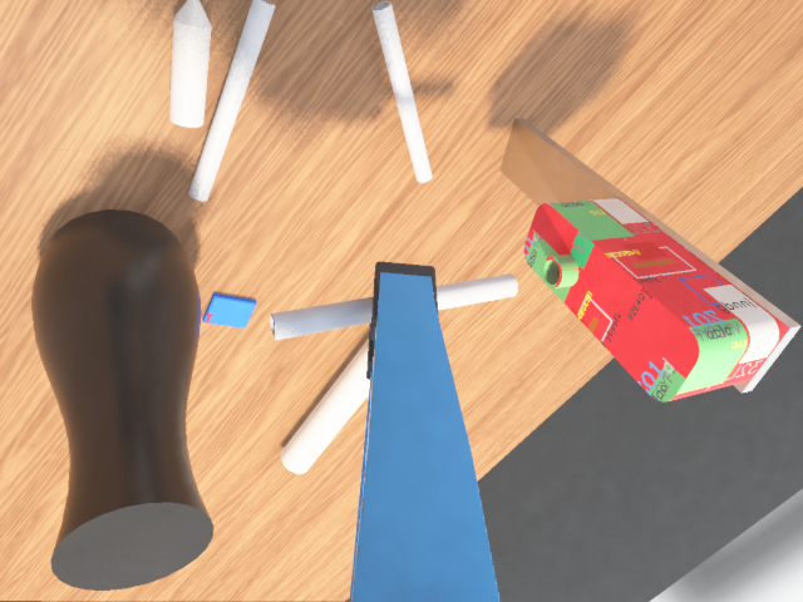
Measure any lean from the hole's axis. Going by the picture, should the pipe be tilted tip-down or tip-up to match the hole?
tip-down
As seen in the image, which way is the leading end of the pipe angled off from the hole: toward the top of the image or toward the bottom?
top
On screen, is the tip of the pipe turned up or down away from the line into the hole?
up
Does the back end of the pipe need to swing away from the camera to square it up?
No
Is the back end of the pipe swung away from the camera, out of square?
Yes
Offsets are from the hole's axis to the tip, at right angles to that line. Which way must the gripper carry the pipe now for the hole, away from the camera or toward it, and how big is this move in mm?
Away from the camera, 2.8 mm.
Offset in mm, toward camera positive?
2.8 mm
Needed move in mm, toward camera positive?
-2.8 mm
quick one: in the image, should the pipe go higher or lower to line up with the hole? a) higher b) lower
a
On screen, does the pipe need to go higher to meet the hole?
Yes
